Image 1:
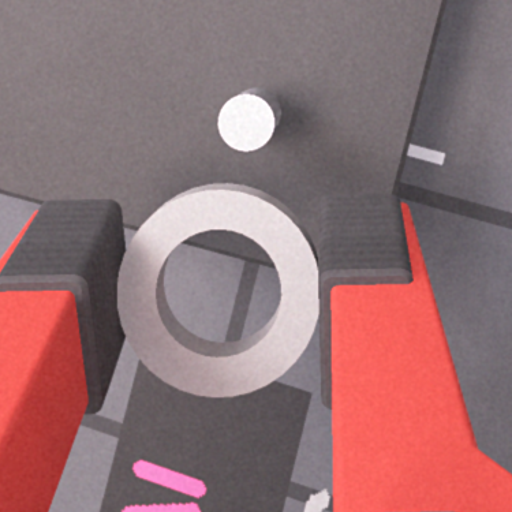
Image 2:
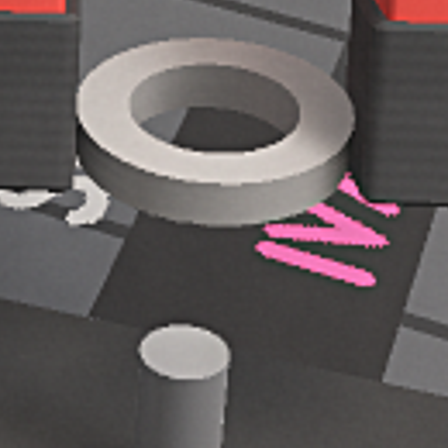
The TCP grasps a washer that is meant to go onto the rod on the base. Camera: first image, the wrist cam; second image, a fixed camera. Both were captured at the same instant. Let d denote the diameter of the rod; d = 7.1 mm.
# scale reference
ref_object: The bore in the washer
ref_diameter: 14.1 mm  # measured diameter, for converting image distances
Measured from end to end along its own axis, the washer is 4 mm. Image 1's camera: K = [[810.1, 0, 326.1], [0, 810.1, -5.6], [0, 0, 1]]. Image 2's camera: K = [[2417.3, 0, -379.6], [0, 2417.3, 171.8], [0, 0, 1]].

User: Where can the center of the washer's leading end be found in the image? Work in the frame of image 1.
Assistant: (223, 281)

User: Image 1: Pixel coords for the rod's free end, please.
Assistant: (246, 122)

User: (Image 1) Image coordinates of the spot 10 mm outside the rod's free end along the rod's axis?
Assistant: (237, 131)

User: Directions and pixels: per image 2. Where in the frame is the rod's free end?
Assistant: (184, 352)

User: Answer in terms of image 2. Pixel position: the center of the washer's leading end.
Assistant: (210, 151)

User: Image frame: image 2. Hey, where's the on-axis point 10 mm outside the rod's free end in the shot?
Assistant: (192, 252)

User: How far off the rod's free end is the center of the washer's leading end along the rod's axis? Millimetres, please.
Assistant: 8 mm

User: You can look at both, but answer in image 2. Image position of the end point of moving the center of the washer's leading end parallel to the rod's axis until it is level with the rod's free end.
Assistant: (203, 228)

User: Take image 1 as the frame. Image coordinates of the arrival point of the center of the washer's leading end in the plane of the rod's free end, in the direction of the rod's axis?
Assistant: (232, 262)

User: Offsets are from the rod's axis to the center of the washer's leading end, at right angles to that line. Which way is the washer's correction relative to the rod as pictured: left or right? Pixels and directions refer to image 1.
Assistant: Right

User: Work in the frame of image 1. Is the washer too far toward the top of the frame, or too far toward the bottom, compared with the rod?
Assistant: Too far toward the bottom

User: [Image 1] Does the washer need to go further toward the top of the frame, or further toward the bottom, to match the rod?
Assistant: Further toward the top
